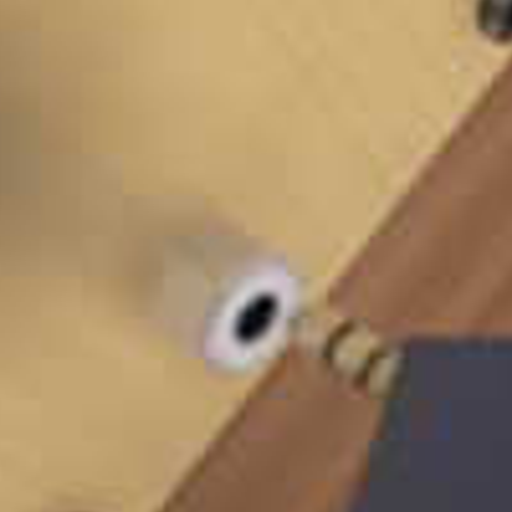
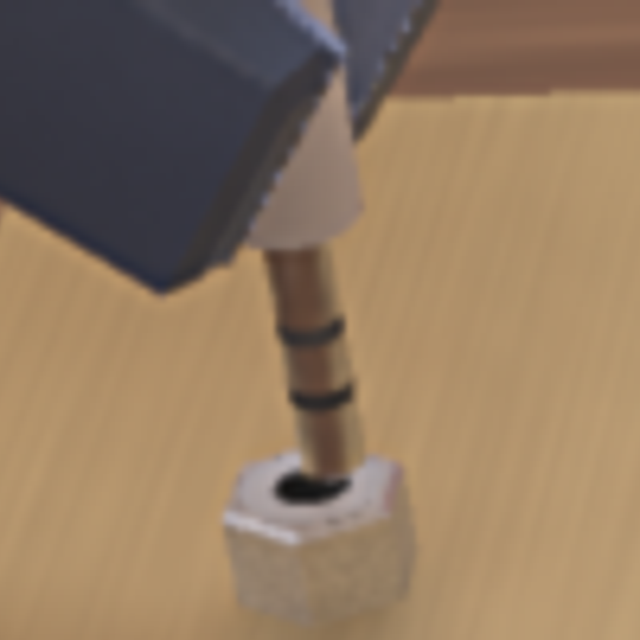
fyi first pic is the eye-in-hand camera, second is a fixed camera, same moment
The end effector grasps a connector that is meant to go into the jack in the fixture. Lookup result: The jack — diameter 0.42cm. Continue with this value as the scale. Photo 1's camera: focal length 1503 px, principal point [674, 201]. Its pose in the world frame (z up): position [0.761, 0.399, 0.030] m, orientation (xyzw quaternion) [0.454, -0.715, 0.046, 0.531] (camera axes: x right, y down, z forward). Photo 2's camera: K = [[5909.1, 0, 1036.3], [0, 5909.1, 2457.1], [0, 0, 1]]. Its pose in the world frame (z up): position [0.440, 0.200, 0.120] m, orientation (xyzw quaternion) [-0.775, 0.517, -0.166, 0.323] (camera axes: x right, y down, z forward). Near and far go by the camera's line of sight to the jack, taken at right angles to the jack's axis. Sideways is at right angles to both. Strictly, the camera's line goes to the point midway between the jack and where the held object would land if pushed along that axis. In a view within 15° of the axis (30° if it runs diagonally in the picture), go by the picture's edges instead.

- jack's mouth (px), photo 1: [256, 318]
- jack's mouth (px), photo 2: [312, 486]
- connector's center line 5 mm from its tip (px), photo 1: [348, 349]
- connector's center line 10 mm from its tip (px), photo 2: [303, 289]
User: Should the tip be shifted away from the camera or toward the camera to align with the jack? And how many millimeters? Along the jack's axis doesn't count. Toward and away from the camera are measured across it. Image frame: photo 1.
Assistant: toward, 1.7 mm
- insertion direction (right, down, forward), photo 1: [-0.80, -0.42, 0.43]
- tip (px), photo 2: [335, 469]
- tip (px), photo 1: [299, 317]
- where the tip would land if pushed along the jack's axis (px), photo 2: [341, 501]
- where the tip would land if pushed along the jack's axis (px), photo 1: [282, 306]
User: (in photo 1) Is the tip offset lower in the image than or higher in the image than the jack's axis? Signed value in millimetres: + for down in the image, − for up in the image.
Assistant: -1.7
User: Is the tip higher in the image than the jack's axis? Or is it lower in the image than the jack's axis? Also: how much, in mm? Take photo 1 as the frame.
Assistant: higher, 1.7 mm
